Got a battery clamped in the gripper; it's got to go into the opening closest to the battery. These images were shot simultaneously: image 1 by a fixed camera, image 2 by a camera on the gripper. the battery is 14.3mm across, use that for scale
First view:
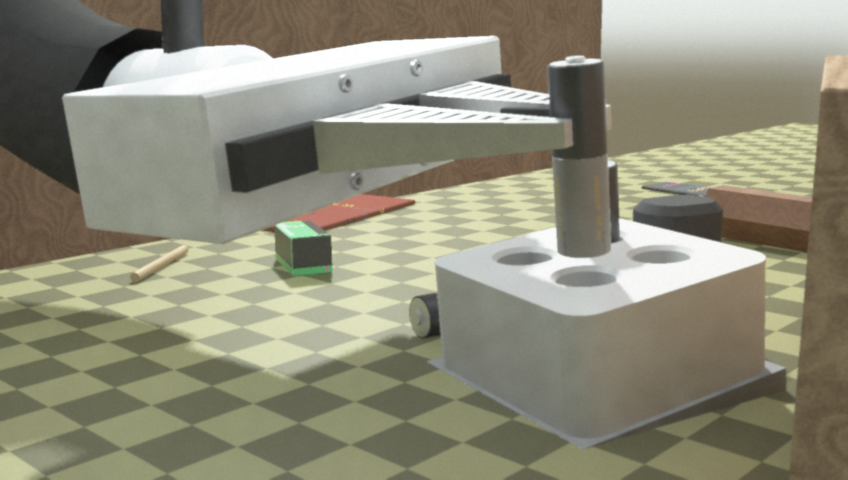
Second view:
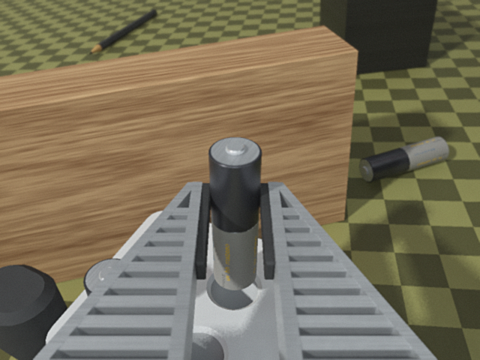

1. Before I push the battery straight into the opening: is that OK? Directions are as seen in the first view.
Yes. It's lined up and straight, so push it straight in.
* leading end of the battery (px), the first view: (583, 251)
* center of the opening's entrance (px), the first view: (585, 275)
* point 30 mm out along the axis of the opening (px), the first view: (580, 166)
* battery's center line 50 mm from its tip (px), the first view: (575, 62)
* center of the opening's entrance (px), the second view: (234, 286)
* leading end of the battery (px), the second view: (235, 273)
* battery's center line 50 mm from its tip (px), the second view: (235, 150)
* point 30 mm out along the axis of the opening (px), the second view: (234, 223)
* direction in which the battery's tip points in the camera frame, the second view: [0.00, 0.78, 0.62]
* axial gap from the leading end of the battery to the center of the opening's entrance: 6.9 mm
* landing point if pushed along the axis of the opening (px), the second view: (235, 286)
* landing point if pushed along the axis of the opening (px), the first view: (585, 276)
